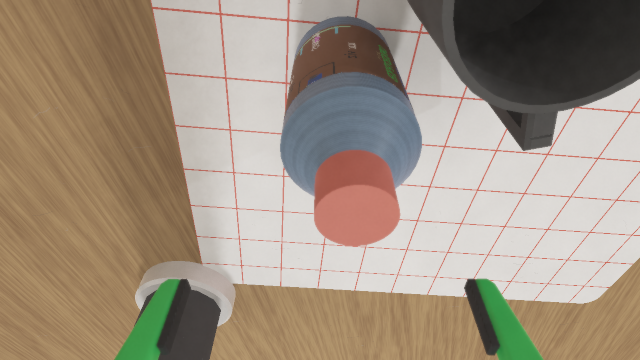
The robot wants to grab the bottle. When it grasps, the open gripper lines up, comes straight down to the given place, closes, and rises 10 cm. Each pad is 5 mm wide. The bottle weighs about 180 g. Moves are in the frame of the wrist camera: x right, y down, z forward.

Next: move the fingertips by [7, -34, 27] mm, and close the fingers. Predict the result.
It's held firmly, and lifts cleanly.

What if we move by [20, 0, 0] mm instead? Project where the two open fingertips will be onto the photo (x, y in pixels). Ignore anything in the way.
[258, 282] and [534, 282]

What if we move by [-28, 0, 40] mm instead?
[155, 255] and [356, 254]
